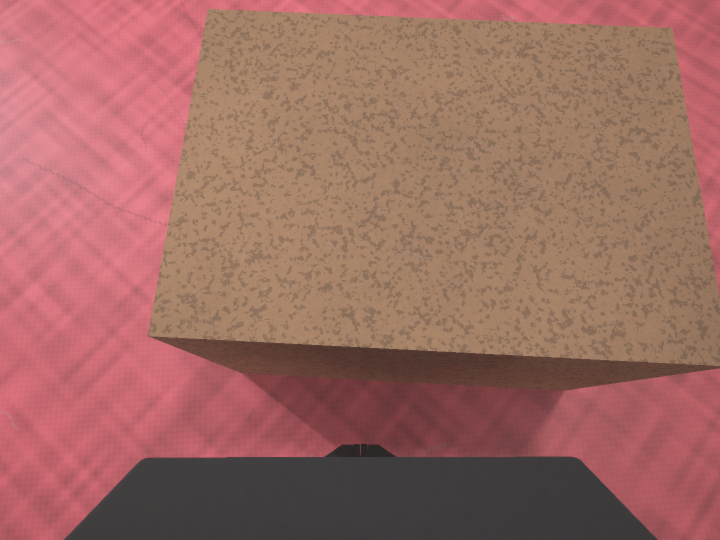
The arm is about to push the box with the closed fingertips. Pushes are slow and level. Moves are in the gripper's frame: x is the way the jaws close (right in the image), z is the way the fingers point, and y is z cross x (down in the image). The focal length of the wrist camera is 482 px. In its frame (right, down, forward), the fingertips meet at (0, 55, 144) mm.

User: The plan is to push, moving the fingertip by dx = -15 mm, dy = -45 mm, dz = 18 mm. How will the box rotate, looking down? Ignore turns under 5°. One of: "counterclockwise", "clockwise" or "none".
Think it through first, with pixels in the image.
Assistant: The push goes from (360, 454) to (313, 297).
In the image, it goes mostly up.
The center of mass is at (417, 232). Projected to the push's height, it's at (408, 261).
The push's line passes left of the center of mass.
Pushing up, left of the center of mass, turns it clockwise.
Answer: clockwise
